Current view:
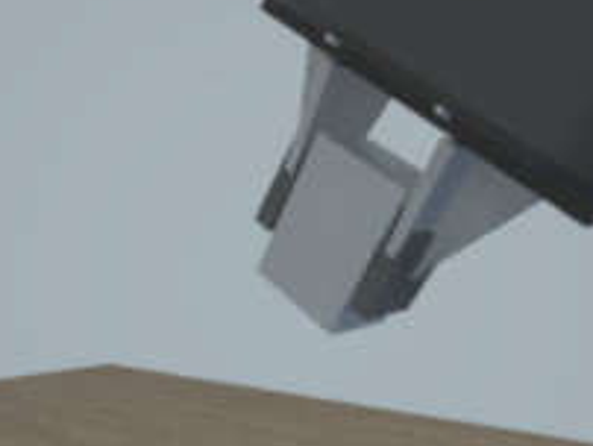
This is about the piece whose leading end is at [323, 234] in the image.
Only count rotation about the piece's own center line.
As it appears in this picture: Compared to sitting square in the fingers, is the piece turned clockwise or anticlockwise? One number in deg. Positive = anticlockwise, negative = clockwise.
+3
